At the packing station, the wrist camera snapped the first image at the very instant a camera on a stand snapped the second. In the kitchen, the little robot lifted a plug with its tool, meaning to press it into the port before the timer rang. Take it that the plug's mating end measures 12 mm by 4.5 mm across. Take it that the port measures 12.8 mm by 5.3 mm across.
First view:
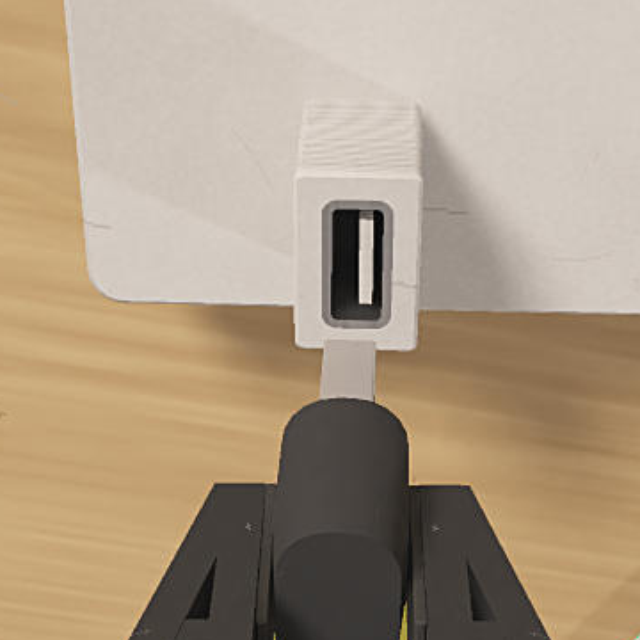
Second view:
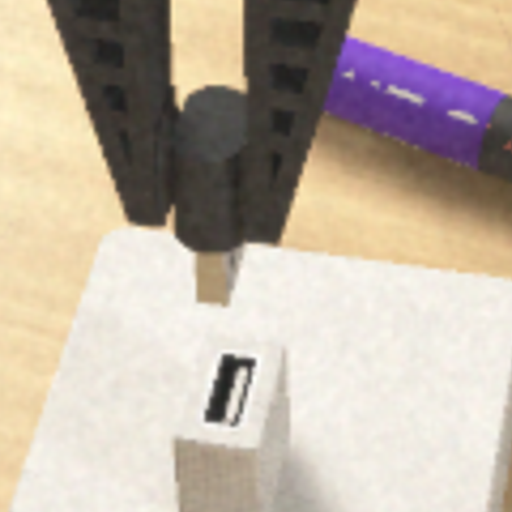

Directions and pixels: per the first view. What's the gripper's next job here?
It's lined up and straight, so slide it straight in.
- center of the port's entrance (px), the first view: (356, 265)
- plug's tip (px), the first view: (349, 396)
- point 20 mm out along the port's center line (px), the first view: (351, 368)
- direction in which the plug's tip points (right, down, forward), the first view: [0.02, -0.54, 0.84]
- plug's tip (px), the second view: (222, 273)
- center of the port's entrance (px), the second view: (230, 389)
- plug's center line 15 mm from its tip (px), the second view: (216, 197)
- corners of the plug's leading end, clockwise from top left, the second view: (215, 239), (247, 243), (228, 308), (196, 303)
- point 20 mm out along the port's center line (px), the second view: (224, 296)
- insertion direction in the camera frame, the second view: [0.05, 0.75, 0.66]
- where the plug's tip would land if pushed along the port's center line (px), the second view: (229, 389)
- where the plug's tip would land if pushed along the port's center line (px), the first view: (356, 265)
